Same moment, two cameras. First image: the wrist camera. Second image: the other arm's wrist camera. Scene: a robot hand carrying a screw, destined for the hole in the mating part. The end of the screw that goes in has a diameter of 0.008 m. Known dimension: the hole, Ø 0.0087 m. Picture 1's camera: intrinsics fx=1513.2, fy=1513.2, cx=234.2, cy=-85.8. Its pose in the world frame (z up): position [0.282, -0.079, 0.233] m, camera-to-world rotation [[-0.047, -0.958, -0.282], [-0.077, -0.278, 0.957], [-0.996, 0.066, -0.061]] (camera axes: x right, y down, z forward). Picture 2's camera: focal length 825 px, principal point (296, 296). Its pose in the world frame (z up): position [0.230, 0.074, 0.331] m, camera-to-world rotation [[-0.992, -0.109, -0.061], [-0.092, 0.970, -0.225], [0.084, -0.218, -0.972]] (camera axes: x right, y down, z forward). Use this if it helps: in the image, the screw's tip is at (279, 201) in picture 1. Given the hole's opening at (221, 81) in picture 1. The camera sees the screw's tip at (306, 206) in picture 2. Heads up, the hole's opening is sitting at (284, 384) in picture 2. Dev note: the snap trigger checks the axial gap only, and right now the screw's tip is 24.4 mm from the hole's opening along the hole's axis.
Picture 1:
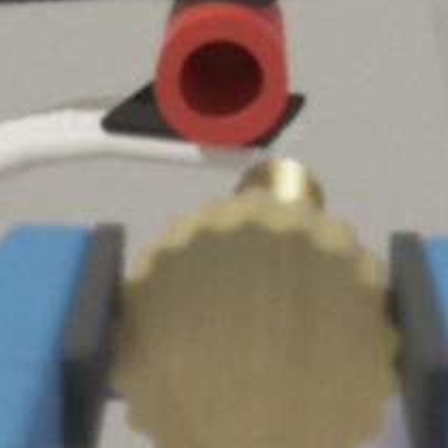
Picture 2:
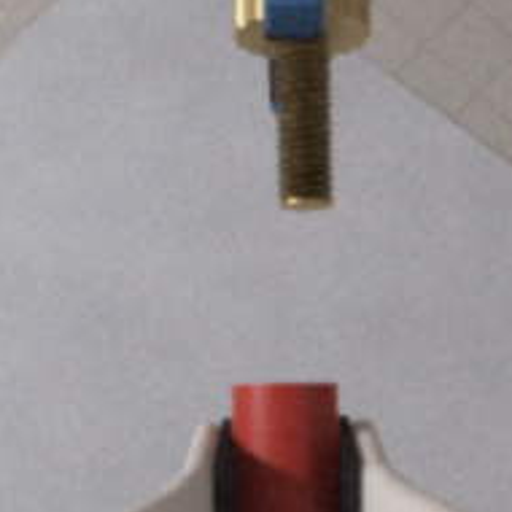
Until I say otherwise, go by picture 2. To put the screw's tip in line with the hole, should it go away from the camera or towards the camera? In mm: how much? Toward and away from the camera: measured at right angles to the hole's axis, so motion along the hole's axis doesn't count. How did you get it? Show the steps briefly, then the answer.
Picture 2: tip at (306, 206), hole at (284, 384)
Picture 1: tip at (279, 201), hole at (221, 81)
Let g be the gap along the axis, d the offset away from picture 2's camera, and s the offset to the right in picture 2
s ≈ 3.4 mm
In picture 2 it looks 24.2 mm out along the axis: 1.0 g - 0.03 d = 24.2
In picture 1 it looks 5.6 mm across the axis (right is positive): 1.0 d + 0.04 s = 5.6
Solving: g = 24.4 mm, d = 5.5 mm
Answer: 5.5 mm towards
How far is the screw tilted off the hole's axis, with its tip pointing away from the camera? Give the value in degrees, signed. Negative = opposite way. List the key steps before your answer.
Tip at (306, 206)
20 mm back along its center line: (302, 64)
If it were straight, that would be at (302, 68)
The difference has a component of 4.3 px towards the camera
At about 2.93 px/mm, that's 4.3 / 2.93 = 1.5 mm
Its rear end leans asin(1.5 / 20) = 4° that way, so its tip points away from the camera
Answer: 4
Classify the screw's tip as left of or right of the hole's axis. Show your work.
Tip at (306, 206), hole at (284, 384)
Gap along the axis ≈ 24.4 mm
Pushed straight in, it lands at (311, 385)
Its miss has a component of 26.2 px right
Scale that way ≈ 7.67 px/mm
Offset = 26.2 / 7.67 = 3.4 mm
Answer: Right
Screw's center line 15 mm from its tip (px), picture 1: (267, 271)
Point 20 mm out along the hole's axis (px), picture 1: (216, 143)
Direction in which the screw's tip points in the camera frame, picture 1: [0.09, -0.16, 0.98]
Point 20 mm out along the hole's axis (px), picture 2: (281, 230)
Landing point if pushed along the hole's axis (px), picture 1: (275, 116)
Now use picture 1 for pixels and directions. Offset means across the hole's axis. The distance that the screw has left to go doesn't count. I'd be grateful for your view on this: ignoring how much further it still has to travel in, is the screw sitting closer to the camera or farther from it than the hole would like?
farther
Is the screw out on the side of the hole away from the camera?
Yes
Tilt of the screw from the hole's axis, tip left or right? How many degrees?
4° right
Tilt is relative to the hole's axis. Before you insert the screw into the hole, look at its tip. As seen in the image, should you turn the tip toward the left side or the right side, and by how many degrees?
The left side, 4 degrees
